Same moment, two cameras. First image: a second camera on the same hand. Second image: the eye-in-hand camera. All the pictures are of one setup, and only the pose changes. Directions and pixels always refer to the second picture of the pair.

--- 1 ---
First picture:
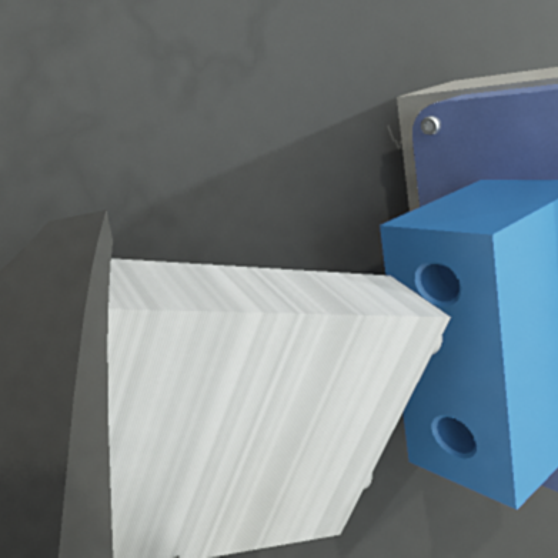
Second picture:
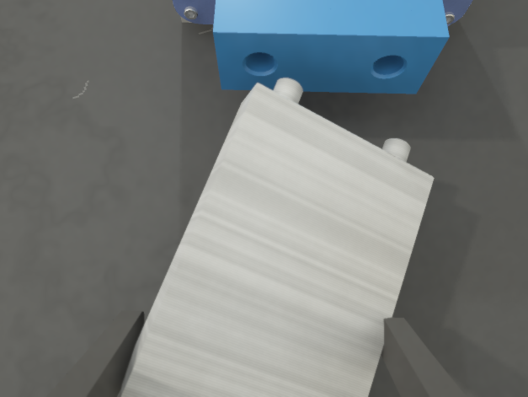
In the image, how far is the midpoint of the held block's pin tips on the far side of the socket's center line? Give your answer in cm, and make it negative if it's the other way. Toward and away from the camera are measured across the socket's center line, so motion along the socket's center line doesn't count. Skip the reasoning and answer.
0.6
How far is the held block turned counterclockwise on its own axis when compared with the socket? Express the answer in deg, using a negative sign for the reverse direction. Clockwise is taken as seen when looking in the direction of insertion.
-20
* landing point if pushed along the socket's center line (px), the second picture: (344, 78)
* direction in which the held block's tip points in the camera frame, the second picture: [0.36, -0.91, 0.22]

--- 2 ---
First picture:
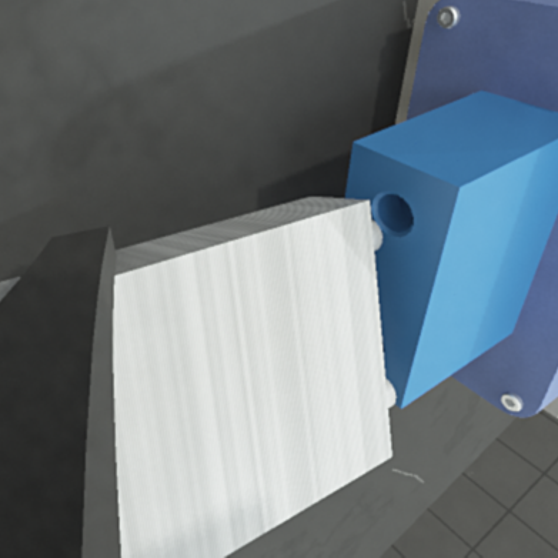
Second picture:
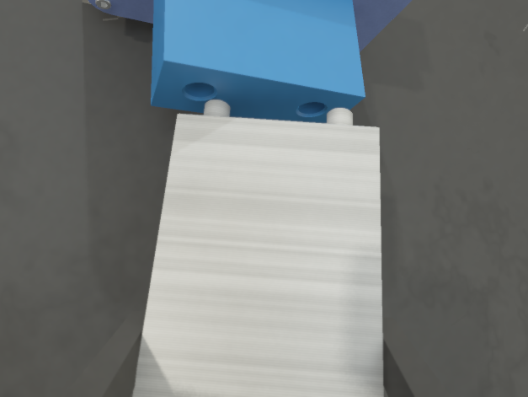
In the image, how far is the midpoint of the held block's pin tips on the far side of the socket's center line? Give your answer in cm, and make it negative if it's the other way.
-0.1
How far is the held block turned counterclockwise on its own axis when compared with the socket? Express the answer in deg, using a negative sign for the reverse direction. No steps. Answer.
22
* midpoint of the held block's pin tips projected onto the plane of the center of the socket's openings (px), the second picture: (277, 98)
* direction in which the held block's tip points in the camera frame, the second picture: [0.08, -0.95, 0.31]

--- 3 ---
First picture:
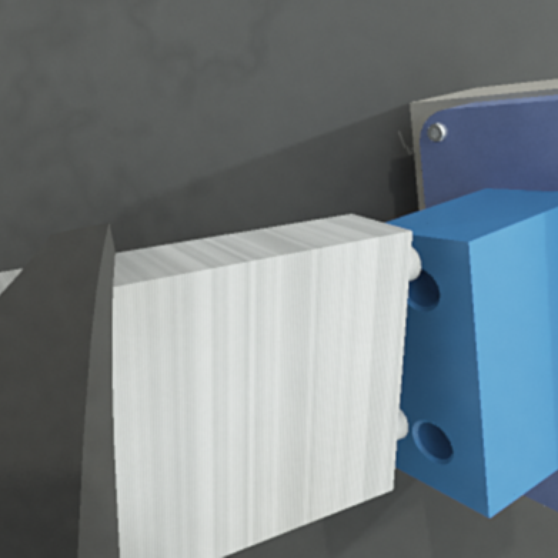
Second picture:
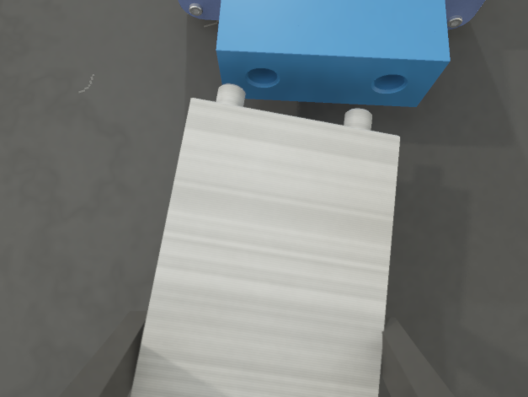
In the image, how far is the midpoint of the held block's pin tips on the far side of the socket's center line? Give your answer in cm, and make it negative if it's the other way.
-0.1
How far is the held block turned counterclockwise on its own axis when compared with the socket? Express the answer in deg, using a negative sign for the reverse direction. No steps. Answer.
-6
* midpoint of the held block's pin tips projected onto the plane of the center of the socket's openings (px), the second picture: (297, 79)
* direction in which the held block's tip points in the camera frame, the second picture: [0.15, -0.97, 0.21]

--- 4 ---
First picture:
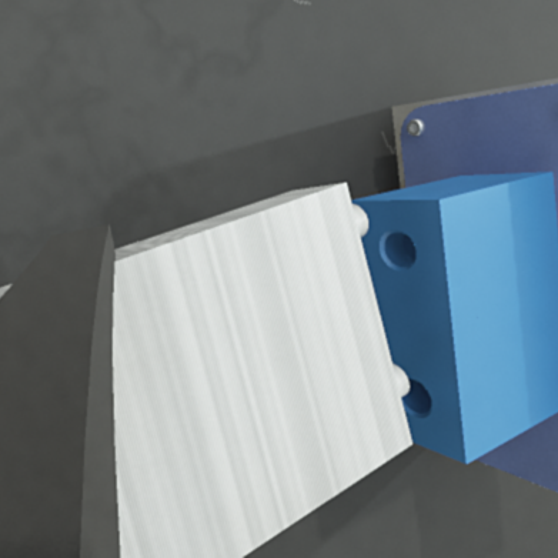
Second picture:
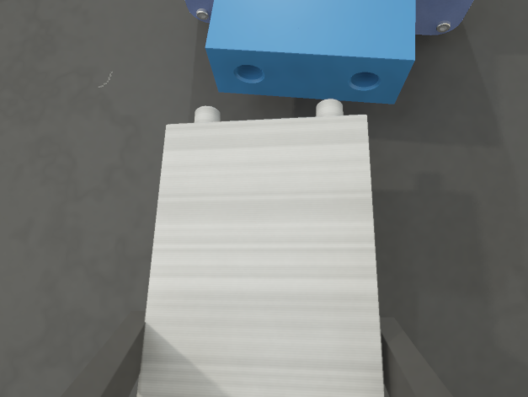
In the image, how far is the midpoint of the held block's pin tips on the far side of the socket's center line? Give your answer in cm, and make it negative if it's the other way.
-0.4
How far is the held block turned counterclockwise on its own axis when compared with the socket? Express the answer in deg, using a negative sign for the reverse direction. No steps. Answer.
5
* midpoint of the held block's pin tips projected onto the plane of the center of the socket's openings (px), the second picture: (272, 66)
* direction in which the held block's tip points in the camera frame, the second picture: [0.02, -0.95, 0.31]

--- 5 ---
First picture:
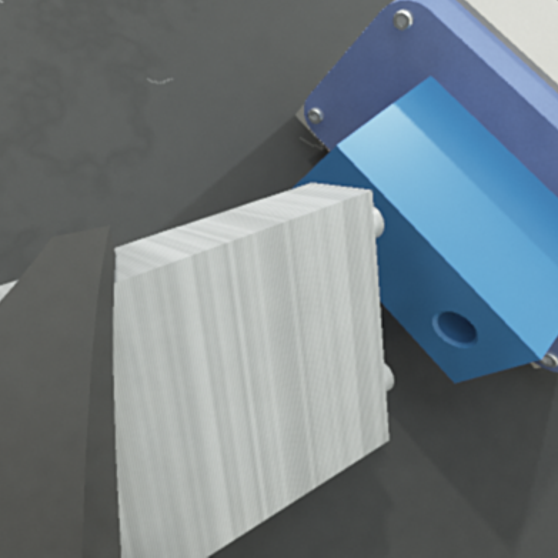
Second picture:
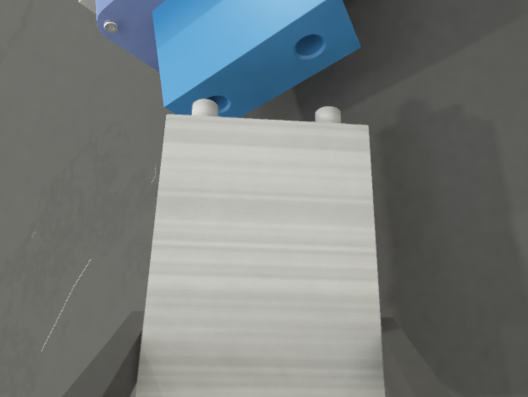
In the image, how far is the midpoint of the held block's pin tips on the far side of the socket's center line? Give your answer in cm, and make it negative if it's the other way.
-0.2
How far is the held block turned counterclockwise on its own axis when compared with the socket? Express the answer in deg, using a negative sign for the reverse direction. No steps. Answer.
-37
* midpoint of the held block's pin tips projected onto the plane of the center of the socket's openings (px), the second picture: (258, 72)
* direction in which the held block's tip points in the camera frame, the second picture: [0.02, -0.95, 0.31]

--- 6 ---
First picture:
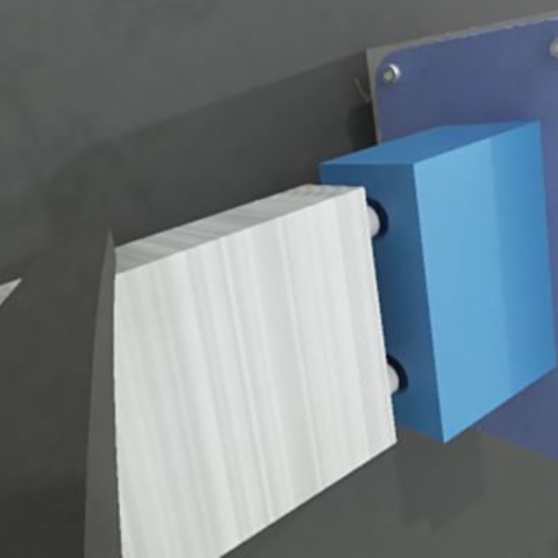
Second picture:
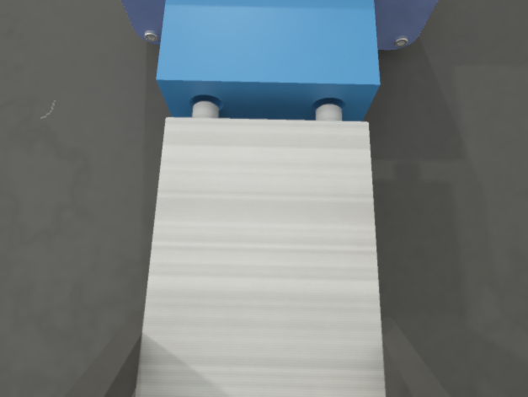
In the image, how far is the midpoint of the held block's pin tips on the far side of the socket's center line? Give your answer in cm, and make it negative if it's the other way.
0.0
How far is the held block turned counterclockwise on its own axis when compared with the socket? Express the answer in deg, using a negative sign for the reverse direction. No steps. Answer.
0
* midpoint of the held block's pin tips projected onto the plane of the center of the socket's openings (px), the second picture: (267, 105)
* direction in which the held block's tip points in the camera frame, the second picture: [0.02, -0.95, 0.31]
